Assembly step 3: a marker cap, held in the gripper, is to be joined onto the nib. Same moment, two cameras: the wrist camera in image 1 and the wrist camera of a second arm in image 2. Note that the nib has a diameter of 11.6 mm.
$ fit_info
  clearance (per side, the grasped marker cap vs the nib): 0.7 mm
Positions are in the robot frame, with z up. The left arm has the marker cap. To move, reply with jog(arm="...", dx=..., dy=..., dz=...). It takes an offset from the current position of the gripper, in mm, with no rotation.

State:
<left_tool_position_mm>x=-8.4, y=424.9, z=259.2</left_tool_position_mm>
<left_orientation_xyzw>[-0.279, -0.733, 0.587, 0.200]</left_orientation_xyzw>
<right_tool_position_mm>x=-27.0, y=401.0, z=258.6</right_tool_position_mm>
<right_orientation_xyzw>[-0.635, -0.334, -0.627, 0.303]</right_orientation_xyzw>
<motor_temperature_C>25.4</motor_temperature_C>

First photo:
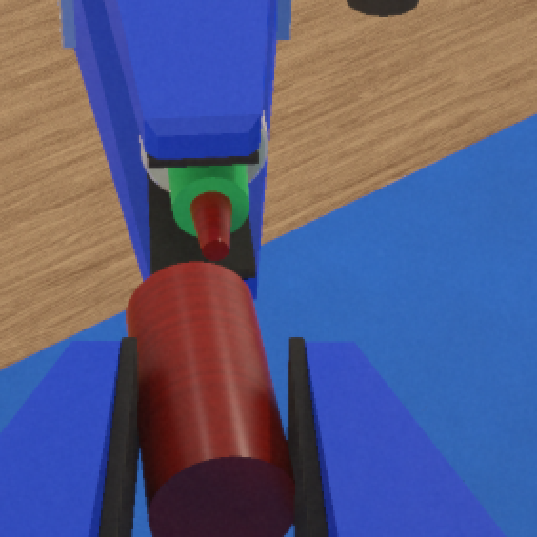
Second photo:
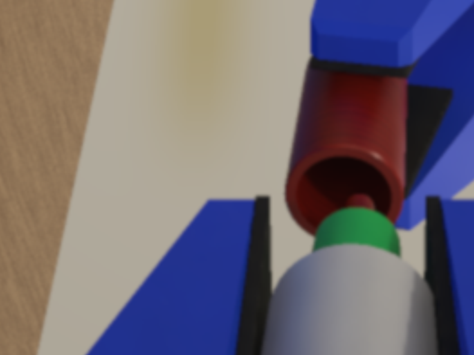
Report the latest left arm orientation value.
[-0.279, -0.733, 0.587, 0.200]
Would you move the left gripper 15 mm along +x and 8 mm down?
jog(arm="left", dx=15.0, dy=0.0, dz=-8.0)
